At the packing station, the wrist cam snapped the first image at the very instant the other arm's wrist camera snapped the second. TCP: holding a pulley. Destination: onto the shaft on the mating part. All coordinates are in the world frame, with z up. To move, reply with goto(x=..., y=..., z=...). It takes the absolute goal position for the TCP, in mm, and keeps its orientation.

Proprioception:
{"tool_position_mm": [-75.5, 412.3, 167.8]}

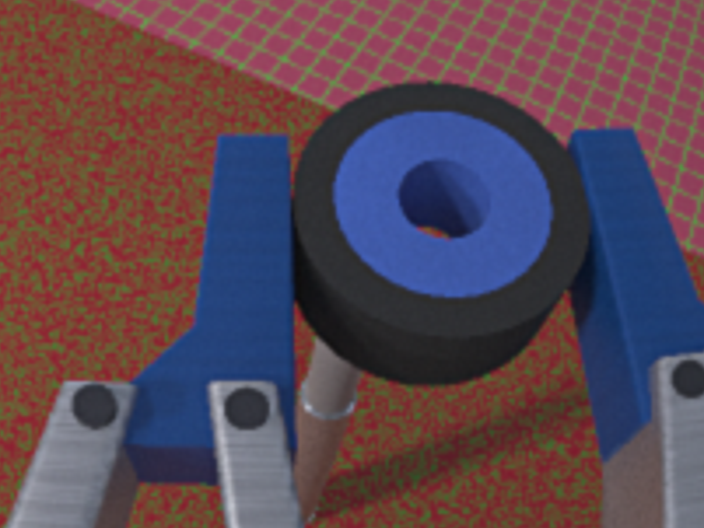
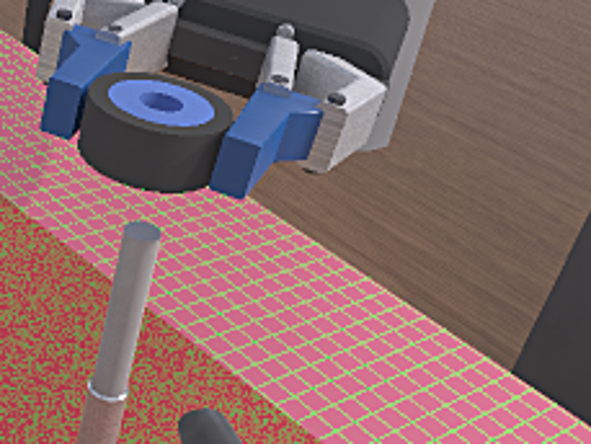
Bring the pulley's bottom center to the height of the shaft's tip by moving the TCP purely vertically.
goto(x=-75.5, y=412.3, z=152.6)
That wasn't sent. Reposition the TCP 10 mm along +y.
goto(x=-75.5, y=422.3, z=167.8)
